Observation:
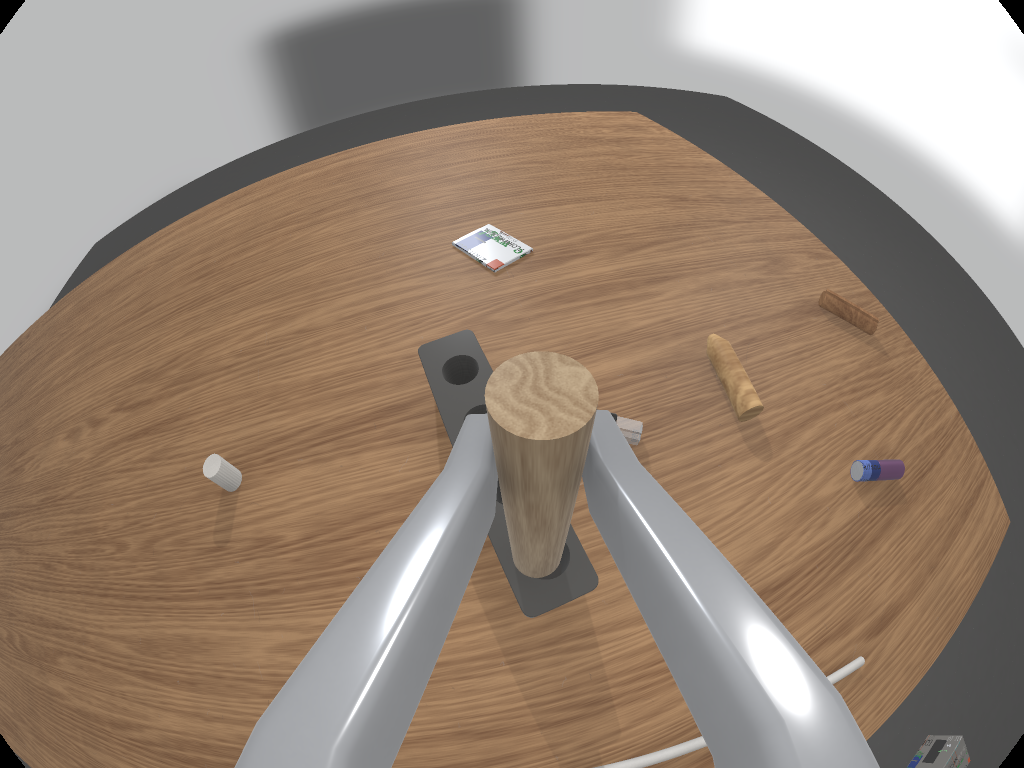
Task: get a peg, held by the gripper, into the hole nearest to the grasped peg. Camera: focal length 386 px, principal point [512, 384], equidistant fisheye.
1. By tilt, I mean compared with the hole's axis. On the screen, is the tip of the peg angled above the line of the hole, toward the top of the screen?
No

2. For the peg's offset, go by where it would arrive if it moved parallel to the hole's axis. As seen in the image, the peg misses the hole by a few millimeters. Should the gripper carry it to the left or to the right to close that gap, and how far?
To the right, 3.5 mm

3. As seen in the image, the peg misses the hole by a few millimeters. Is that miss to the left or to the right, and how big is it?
To the left, 3.5 mm
